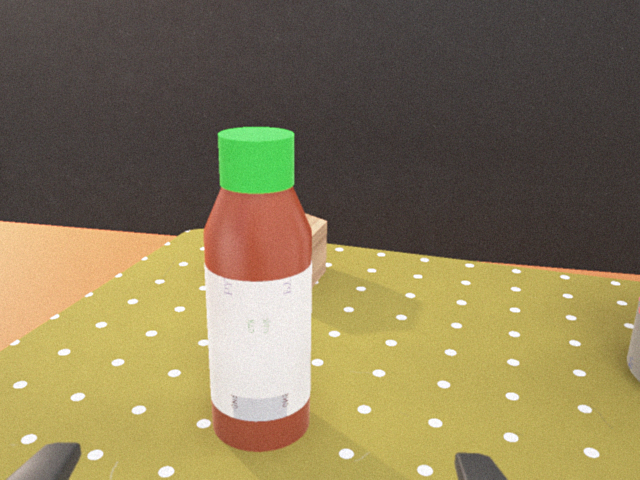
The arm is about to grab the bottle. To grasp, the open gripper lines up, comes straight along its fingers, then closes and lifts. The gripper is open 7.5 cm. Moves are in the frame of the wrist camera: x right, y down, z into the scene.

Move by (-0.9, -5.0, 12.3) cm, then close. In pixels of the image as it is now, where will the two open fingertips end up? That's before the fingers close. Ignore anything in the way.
(174, 219) and (364, 223)

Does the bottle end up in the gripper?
Yes.

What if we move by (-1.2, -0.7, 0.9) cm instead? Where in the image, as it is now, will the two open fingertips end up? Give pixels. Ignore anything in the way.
(43, 403) and (391, 412)

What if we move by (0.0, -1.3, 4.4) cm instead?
(142, 346) and (420, 352)

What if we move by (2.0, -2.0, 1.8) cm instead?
(196, 335) and (524, 343)
